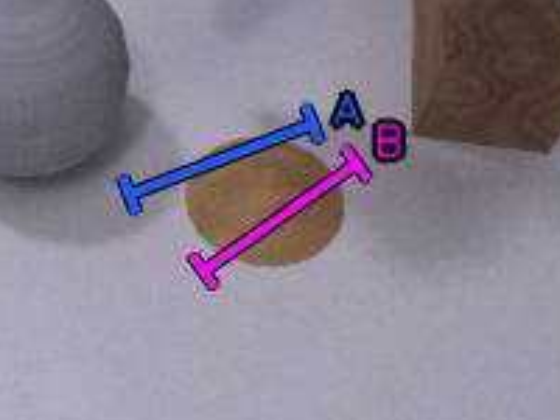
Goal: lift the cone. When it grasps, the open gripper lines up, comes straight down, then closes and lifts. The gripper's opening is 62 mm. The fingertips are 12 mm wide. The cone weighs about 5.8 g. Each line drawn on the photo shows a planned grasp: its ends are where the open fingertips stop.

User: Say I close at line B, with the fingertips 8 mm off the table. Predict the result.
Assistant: It slips out of the fingers as they lift.
